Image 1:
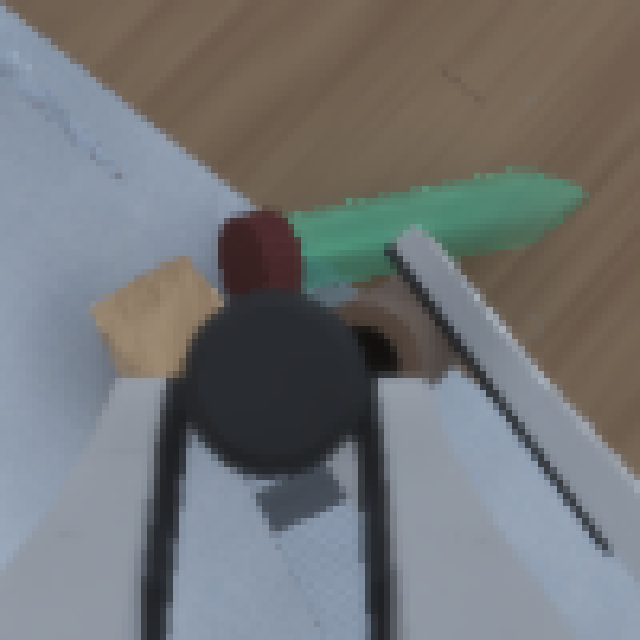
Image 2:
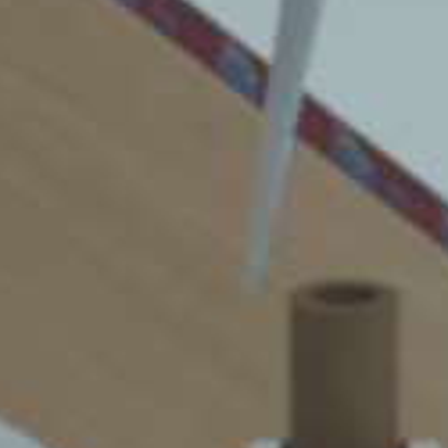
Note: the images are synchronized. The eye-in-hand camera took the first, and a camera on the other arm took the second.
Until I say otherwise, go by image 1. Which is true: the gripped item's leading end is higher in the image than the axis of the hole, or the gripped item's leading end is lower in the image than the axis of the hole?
Lower
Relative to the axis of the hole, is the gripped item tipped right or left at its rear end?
Right
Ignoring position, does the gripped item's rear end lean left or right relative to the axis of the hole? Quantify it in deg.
Right, 8.8°
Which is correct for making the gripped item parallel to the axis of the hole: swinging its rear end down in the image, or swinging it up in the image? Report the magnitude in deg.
Down, 6.7°
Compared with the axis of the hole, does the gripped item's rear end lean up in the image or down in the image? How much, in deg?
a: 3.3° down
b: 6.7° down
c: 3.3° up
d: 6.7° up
d
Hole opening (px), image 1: [357, 366]
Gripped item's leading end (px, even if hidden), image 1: [263, 422]
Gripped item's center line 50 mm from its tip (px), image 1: [267, 407]
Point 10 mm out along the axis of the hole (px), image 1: [343, 375]
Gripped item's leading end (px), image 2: [248, 290]
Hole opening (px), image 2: [343, 295]
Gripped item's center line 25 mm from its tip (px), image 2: [294, 42]
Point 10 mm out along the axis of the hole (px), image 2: [343, 196]
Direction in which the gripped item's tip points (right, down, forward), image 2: [-0.19, 0.93, 0.30]
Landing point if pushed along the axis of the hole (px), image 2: [248, 292]
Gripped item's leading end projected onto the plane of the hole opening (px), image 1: [264, 422]
